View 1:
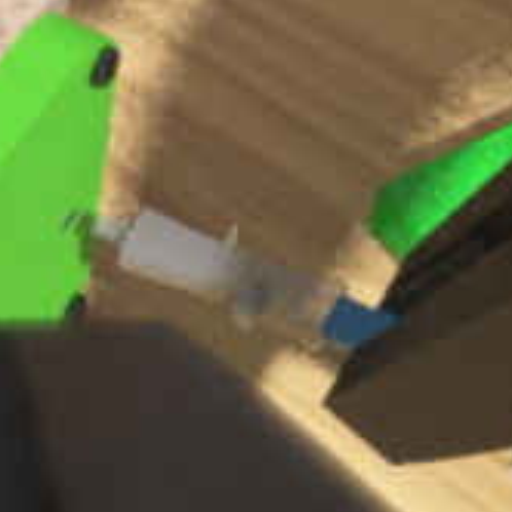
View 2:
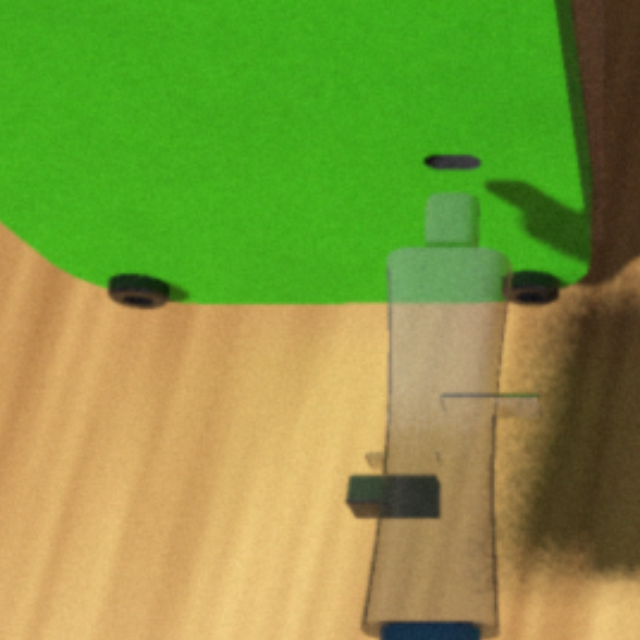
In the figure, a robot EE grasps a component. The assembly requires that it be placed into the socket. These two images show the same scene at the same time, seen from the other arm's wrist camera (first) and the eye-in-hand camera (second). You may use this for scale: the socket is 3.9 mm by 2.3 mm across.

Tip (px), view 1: [97, 223]
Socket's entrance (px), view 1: [69, 219]
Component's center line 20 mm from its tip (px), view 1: [251, 284]
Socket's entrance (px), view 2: [452, 162]
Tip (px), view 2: [453, 200]
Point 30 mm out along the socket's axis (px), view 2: [437, 592]
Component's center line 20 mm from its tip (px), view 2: [439, 477]
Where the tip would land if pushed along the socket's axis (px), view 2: [455, 153]
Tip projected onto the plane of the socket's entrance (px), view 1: [72, 210]
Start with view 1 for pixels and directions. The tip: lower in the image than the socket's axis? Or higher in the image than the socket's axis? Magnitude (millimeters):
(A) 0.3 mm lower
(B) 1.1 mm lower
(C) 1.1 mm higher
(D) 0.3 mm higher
C
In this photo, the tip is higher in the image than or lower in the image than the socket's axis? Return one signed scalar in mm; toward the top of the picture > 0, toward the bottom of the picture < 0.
+1.1
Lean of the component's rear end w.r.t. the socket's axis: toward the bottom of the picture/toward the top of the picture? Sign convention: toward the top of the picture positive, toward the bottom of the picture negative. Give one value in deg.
+5
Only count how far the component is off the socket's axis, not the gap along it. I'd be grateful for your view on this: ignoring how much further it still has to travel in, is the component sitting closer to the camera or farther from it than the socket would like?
closer
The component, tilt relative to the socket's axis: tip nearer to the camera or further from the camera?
Further
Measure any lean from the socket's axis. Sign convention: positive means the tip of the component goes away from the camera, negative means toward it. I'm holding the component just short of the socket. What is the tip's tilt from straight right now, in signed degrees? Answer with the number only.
6
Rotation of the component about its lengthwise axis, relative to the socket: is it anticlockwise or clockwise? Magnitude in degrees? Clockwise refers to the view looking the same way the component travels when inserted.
1° clockwise
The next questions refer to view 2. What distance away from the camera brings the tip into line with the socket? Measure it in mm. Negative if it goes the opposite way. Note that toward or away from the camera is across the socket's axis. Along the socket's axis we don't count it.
+1.4
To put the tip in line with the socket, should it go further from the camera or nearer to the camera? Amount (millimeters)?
1.4 mm further
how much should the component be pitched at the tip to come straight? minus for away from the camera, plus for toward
+8°
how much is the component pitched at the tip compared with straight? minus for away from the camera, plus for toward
-8°
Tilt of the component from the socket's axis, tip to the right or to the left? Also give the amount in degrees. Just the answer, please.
1° right
